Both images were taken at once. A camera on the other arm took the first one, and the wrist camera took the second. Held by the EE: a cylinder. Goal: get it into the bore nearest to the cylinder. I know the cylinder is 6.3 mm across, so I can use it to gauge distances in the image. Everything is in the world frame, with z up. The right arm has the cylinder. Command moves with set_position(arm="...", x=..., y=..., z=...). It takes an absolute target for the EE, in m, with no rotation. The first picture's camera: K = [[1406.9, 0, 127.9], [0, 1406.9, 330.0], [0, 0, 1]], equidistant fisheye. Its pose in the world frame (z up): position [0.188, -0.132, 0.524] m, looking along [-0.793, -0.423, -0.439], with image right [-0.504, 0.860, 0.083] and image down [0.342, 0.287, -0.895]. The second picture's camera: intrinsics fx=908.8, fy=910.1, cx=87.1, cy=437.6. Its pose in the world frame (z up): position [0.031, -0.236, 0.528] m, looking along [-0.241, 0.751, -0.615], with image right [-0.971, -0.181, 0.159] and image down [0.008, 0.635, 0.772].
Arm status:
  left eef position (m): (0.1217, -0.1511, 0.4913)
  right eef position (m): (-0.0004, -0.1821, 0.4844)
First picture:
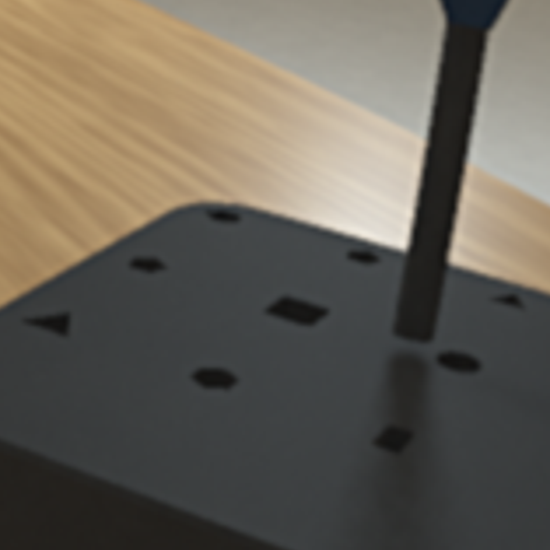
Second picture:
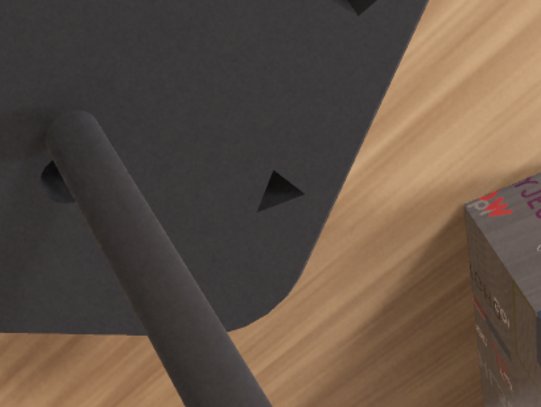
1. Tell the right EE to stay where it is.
set_position(arm="right", x=-0.0004, y=-0.1821, z=0.4844)
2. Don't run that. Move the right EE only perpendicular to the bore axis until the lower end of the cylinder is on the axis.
set_position(arm="right", x=-0.0016, y=-0.1748, z=0.4844)
